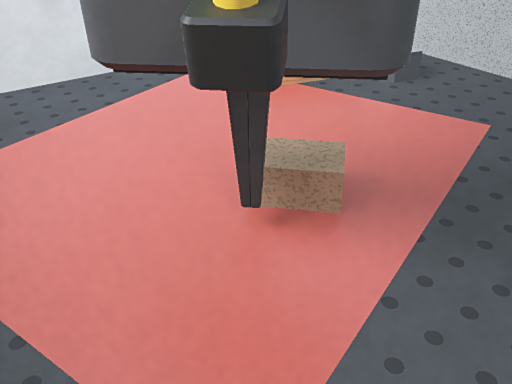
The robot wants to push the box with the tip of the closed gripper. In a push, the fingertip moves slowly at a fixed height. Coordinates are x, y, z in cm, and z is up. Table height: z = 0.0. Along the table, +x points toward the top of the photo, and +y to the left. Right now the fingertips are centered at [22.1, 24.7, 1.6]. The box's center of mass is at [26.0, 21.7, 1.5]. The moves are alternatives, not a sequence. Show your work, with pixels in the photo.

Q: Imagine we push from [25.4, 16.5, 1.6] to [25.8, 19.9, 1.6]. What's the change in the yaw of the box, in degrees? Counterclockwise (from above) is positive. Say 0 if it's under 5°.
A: Center of mass: [297, 173]
Path: [375, 175] to [323, 173]
The line of the push goes through the center of mass.
That leaves almost no lever to turn it.
Answer: 0

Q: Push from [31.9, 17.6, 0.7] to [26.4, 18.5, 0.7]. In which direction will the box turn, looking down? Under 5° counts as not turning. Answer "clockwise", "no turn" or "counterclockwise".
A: Center of mass: [297, 173]
Path: [343, 144] to [341, 179]
Looking along the push, its line passes 3.0 cm left of the center of mass.
Pushing on the left turns it clockwise.
Answer: clockwise
